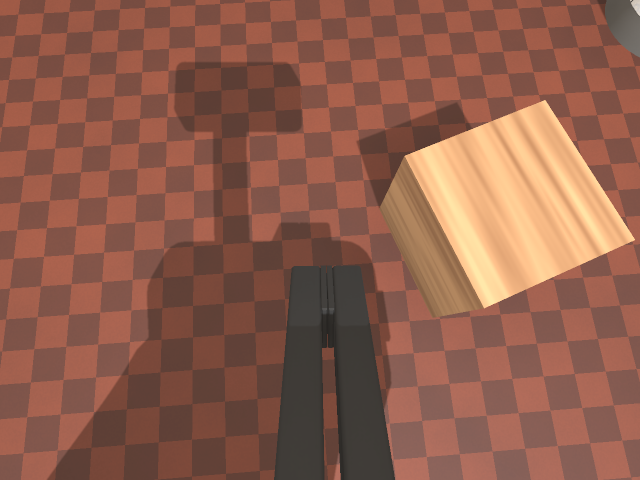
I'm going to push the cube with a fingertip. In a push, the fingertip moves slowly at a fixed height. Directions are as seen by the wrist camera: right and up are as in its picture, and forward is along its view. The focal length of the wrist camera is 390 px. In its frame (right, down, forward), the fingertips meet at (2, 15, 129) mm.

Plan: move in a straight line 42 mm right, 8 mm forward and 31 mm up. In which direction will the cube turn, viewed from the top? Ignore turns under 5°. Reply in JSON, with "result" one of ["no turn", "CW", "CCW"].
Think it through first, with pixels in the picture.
The push goes from (326, 283) to (443, 193).
In the picture, it goes mostly right.
The center of mass is at (482, 221). Projected to the push's height, it's at (497, 210).
The push's line passes above the center of mass.
Pushing right, above the center of mass, turns it clockwise.
Answer: {"result": "CW"}
